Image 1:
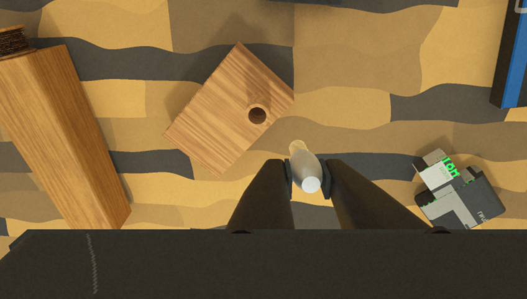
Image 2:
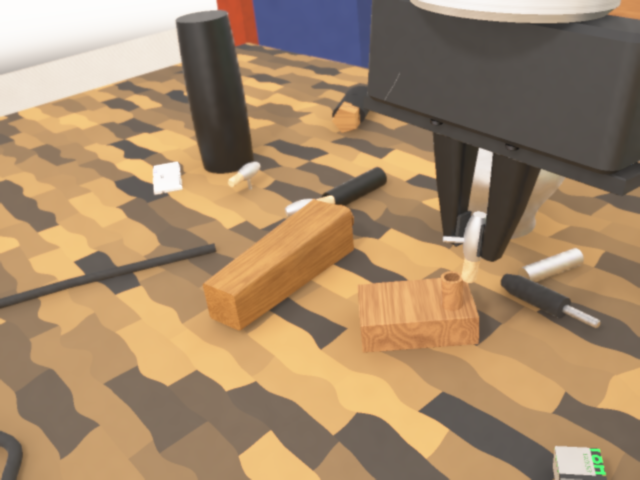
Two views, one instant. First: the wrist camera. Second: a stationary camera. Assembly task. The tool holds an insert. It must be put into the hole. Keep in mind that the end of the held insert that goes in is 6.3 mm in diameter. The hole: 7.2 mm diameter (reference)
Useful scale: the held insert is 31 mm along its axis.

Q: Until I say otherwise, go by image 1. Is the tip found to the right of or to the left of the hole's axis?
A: Right

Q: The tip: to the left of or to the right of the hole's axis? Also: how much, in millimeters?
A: Right, 15.8 mm
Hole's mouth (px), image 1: (257, 115)

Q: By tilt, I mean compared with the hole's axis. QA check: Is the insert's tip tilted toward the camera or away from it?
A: The tip is tilted 7° away from the camera.

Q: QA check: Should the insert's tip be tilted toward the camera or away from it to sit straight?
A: The tip should be tilted 7° toward the camera.

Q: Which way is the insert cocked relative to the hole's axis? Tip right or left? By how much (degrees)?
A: Left, 5 degrees
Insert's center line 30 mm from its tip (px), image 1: (310, 183)
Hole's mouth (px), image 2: (452, 277)
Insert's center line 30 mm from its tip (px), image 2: (479, 217)
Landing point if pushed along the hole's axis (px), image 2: (468, 298)
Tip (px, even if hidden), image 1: (297, 146)
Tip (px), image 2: (468, 279)
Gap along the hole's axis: 9.7 mm
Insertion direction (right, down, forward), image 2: [0.10, 0.86, 0.50]
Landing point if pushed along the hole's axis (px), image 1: (296, 135)

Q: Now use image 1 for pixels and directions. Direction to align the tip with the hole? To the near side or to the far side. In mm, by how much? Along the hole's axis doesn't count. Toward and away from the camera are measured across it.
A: Near side, 7.7 mm
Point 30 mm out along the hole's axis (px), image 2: (451, 219)

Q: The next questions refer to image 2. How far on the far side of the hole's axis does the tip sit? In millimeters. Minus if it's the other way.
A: -16.1
